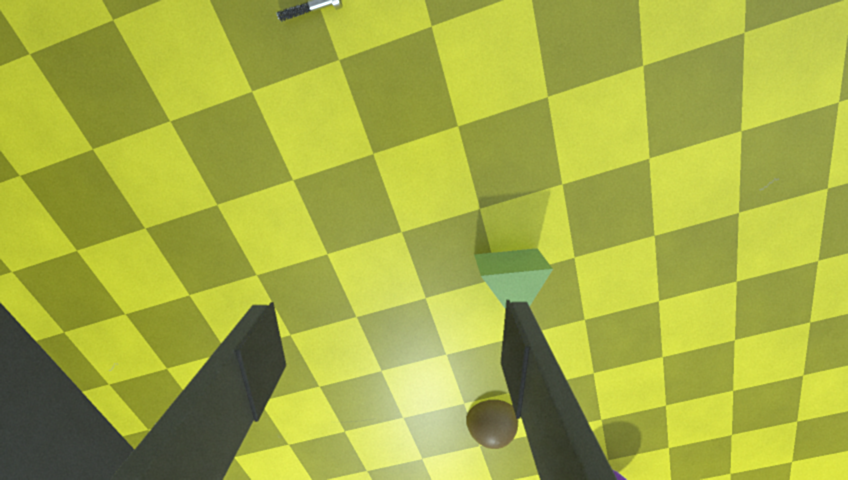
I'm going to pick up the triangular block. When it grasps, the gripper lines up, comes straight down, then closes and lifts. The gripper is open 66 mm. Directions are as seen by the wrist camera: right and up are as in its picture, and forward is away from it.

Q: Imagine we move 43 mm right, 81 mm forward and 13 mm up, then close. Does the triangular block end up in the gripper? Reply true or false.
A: true

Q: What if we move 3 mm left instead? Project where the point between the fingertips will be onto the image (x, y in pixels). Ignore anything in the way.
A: [383, 333]

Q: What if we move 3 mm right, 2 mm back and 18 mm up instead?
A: [401, 274]

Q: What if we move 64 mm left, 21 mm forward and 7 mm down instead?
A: [218, 337]

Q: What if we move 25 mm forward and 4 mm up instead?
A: [398, 304]
